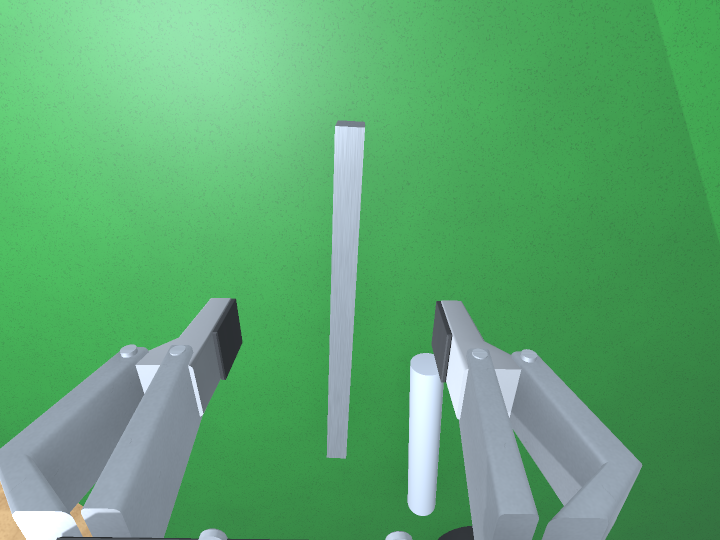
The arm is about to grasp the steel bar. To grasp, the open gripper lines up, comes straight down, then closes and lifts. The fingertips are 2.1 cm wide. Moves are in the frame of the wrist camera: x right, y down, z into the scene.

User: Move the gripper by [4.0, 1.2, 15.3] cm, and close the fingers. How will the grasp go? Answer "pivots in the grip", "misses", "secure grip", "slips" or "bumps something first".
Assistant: bumps something first

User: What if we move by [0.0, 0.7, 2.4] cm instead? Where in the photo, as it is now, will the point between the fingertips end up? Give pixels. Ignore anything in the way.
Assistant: [339, 330]

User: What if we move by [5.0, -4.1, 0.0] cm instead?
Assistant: [460, 220]
